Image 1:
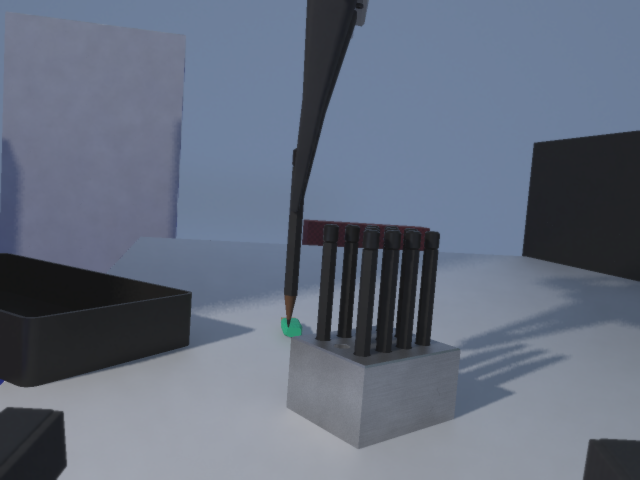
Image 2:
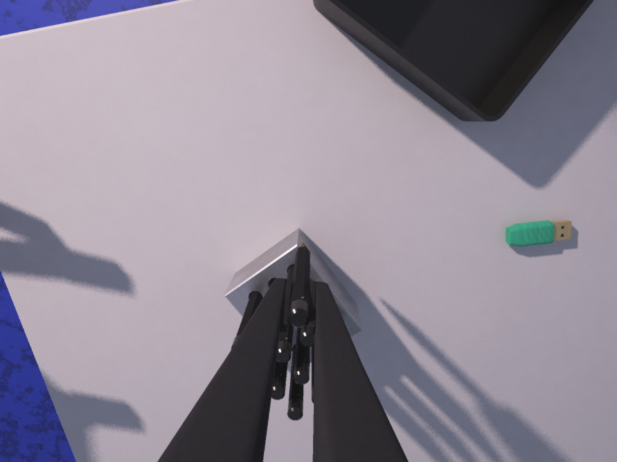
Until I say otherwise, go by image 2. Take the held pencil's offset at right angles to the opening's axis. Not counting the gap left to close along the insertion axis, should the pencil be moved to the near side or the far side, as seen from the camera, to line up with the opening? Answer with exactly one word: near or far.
far
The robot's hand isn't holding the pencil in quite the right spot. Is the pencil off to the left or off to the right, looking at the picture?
It's off to the right.
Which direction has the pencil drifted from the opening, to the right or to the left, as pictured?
It has drifted to the right.
